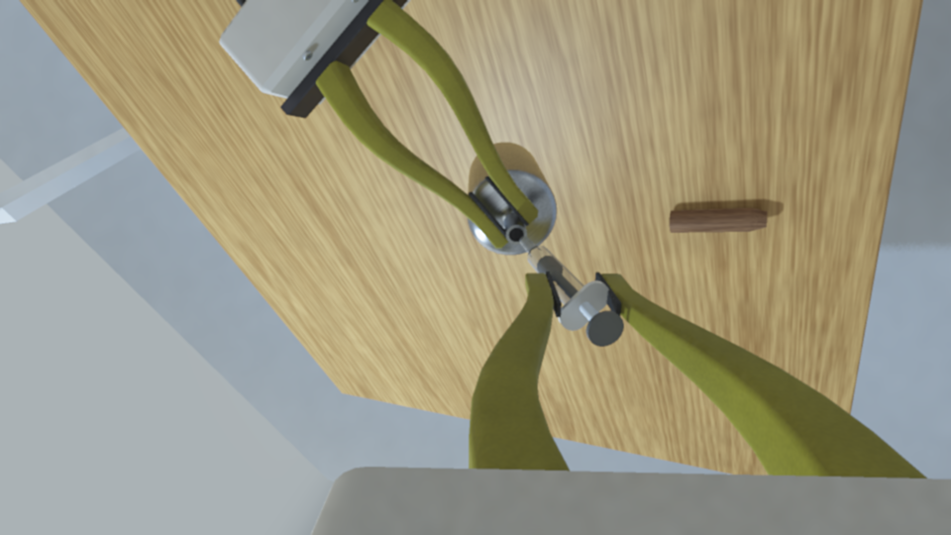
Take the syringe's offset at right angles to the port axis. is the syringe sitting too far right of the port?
yes
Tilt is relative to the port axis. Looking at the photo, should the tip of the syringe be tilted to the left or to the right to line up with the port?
To the right.
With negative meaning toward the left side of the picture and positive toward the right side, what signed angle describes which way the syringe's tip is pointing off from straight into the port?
-12°
